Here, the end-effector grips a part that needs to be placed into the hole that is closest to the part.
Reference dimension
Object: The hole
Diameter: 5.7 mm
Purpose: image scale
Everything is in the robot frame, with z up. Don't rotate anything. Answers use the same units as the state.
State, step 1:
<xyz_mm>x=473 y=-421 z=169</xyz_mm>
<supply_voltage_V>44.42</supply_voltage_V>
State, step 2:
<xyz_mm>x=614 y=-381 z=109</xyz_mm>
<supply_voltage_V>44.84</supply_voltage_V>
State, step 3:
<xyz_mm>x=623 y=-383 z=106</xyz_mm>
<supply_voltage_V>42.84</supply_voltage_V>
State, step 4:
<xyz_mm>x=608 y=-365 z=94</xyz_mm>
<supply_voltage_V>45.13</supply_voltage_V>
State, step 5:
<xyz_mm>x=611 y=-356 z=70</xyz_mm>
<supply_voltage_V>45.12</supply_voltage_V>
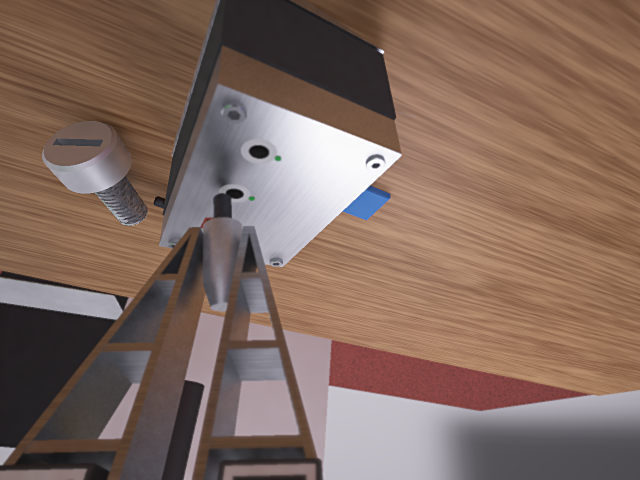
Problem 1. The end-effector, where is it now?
x=611 y=-356 z=70

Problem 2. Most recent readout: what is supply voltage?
45.12 V

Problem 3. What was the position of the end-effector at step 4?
x=608 y=-365 z=94
